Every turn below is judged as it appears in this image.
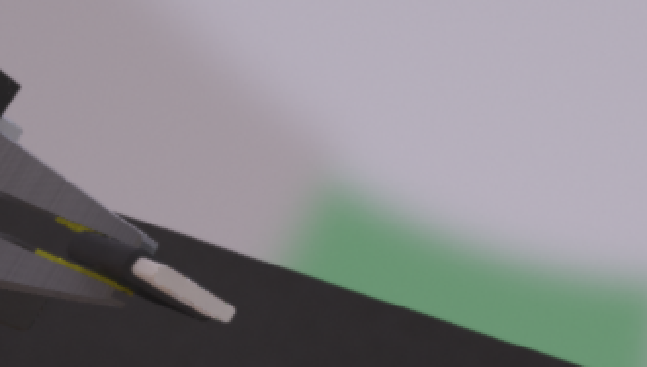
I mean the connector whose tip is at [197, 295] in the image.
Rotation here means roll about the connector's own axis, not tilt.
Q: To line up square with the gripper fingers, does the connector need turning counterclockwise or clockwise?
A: Counterclockwise

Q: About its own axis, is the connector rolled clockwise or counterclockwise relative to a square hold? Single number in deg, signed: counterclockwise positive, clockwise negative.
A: -3
